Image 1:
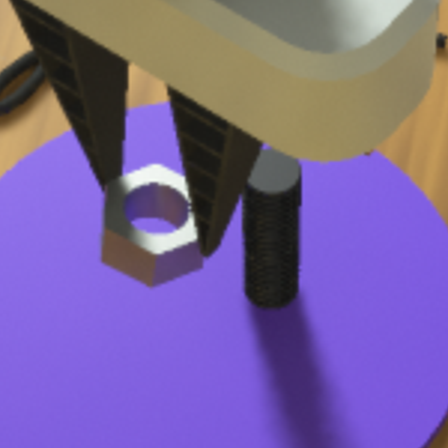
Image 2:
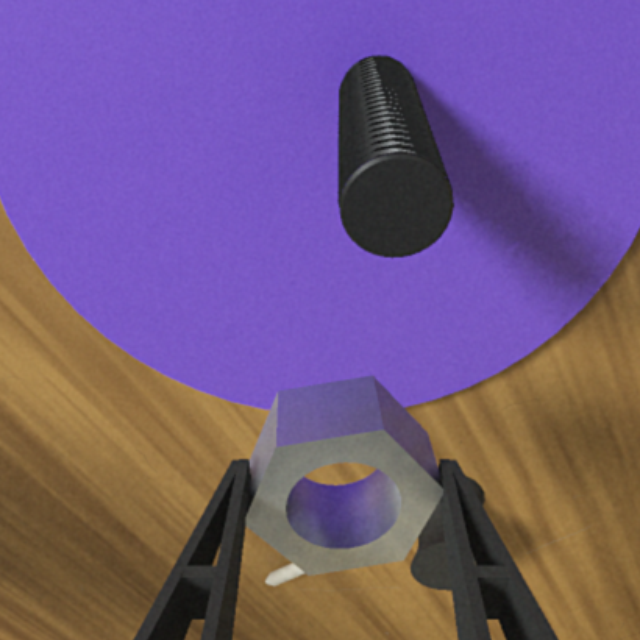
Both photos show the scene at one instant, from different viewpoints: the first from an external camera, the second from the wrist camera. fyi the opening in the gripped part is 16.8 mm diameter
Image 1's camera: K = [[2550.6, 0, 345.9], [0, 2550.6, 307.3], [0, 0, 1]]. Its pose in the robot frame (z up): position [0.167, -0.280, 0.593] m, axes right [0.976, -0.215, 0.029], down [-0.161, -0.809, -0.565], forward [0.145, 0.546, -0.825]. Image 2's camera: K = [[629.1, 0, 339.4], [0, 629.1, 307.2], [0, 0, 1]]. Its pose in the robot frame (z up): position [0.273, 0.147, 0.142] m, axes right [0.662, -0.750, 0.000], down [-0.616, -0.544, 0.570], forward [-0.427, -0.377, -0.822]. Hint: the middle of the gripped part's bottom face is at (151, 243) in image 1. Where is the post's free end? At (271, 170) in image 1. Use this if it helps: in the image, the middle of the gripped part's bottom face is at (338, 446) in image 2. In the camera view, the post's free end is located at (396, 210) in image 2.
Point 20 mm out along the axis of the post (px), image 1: (272, 122)
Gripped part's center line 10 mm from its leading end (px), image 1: (155, 217)
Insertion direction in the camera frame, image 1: [-0.03, 0.56, 0.82]
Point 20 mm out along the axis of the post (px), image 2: (410, 291)
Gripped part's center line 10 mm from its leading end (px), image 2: (342, 489)
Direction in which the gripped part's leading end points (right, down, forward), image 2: [-0.07, -0.46, 0.89]
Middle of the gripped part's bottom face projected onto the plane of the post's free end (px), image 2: (338, 423)
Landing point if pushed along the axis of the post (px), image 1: (152, 254)

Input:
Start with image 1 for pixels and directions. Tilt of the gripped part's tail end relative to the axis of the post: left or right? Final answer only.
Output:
Right

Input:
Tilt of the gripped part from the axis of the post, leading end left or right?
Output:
Left

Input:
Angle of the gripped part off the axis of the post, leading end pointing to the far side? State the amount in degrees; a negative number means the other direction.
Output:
-4

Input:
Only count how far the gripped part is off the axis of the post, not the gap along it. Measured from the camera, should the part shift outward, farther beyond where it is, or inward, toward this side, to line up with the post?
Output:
Outward

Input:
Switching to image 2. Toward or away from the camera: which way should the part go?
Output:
Toward the camera

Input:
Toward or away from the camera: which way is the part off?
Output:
Away from the camera

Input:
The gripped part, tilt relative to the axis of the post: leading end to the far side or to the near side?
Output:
Far side

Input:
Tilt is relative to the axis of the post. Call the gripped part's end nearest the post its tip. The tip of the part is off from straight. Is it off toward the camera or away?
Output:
away
